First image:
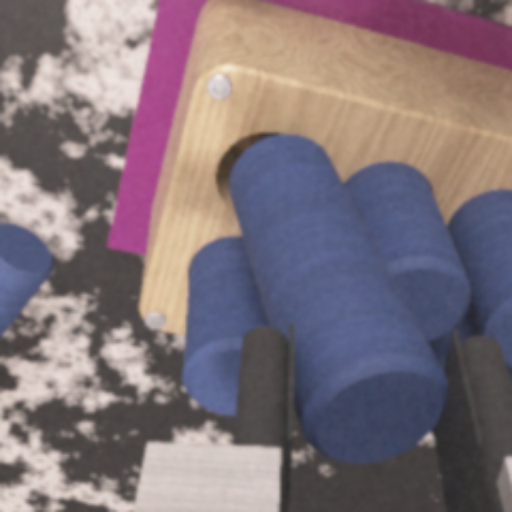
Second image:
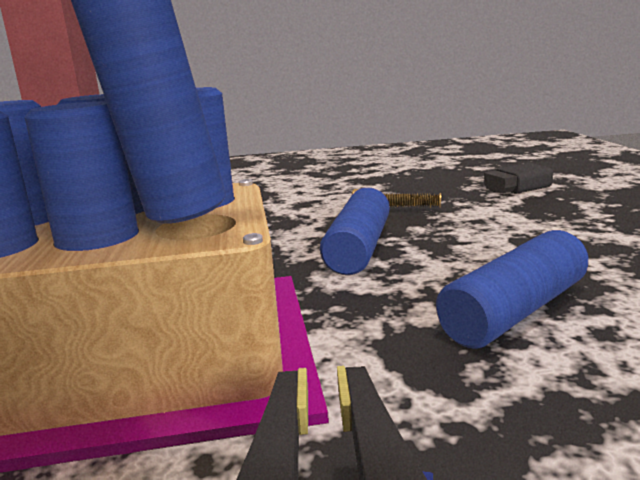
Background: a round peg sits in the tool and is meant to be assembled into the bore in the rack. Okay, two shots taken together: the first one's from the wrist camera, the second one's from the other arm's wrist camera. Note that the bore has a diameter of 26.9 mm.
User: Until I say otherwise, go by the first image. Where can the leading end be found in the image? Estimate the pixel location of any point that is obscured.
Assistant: (280, 178)
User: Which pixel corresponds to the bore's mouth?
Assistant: (267, 178)
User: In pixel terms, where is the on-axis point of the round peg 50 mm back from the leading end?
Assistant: (333, 306)
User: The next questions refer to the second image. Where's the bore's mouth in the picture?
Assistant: (196, 226)
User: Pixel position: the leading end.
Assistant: (188, 209)
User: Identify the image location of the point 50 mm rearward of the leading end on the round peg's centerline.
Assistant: (138, 50)
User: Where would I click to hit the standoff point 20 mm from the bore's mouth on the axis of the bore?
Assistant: (188, 168)
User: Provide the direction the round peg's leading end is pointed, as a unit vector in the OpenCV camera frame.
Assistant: [0.20, 0.90, 0.39]
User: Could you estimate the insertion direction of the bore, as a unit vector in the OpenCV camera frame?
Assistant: [0.06, 0.94, 0.34]
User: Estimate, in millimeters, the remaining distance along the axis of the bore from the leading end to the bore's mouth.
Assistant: 8 mm
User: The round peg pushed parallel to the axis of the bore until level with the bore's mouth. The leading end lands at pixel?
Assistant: (191, 231)
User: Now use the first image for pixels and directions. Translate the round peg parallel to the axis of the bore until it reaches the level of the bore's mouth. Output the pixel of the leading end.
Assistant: (278, 162)
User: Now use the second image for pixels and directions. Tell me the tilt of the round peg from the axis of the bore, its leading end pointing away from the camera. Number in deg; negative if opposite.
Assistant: 1
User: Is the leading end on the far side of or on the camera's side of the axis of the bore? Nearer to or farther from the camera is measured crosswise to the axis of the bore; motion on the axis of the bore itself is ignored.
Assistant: Camera's side
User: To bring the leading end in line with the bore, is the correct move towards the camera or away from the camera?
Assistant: Away
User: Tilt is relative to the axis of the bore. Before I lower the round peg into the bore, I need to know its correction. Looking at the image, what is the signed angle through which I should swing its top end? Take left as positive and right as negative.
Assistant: -9°
